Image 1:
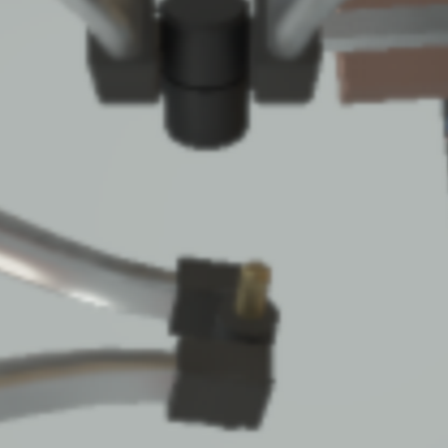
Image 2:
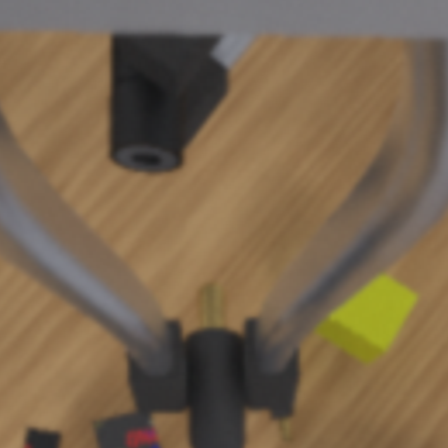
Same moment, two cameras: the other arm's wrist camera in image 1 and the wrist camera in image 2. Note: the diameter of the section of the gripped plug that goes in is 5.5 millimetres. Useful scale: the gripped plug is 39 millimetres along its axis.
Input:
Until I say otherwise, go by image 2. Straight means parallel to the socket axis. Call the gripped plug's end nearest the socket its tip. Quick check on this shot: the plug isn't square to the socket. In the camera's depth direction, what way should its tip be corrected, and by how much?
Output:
Toward the camera, 8.0°

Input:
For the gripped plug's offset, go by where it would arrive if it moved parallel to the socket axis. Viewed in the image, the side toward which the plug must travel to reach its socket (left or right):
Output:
Left

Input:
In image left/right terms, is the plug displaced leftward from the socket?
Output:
No

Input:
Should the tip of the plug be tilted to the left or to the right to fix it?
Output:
The tip should be tilted to the right.

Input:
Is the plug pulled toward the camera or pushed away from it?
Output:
pushed
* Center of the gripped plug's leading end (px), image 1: (257, 267)
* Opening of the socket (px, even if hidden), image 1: (207, 124)
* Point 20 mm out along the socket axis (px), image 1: (209, 211)
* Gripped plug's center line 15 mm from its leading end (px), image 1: (245, 328)
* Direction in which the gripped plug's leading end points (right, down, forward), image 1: [0.18, -0.76, -0.62]
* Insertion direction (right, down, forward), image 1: [0.05, -0.73, -0.68]
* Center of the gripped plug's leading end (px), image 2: (211, 286)
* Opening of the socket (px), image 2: (146, 159)
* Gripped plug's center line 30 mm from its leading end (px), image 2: (217, 429)
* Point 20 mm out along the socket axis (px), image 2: (144, 260)
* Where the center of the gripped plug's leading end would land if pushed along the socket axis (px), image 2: (213, 178)
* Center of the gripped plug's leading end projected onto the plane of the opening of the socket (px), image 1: (259, 170)

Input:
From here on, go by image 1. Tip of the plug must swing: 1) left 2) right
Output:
1

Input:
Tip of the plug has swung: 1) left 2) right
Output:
2
